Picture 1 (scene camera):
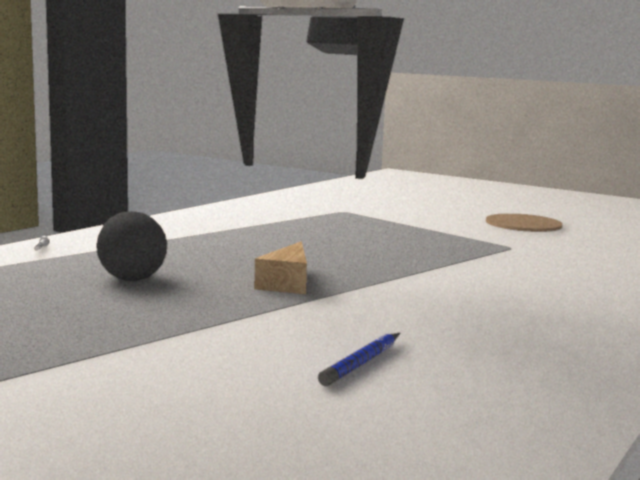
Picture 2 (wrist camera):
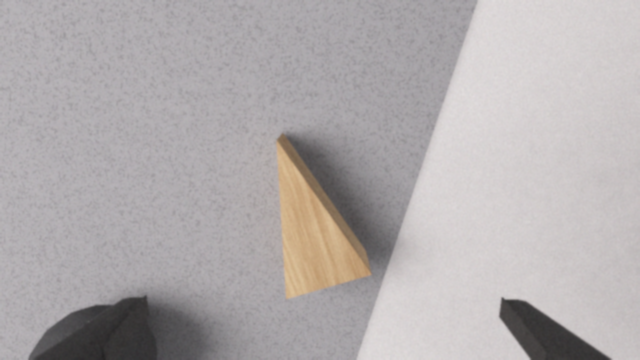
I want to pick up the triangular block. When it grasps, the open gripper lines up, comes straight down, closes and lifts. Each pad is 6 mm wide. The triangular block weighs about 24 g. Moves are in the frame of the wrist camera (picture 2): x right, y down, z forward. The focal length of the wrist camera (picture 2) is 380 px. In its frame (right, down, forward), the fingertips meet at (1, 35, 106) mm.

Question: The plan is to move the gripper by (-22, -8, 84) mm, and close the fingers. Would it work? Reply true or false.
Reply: true

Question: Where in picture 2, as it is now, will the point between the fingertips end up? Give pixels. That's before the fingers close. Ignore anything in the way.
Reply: (278, 235)

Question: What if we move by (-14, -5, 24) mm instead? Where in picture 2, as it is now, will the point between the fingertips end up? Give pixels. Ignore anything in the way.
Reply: (280, 266)

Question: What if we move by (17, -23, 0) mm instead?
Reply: (385, 224)

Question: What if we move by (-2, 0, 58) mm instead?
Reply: (316, 261)

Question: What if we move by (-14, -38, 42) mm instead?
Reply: (287, 173)

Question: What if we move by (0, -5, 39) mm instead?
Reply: (322, 258)

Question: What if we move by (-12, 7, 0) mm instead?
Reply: (279, 331)

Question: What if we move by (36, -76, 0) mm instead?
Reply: (452, 33)
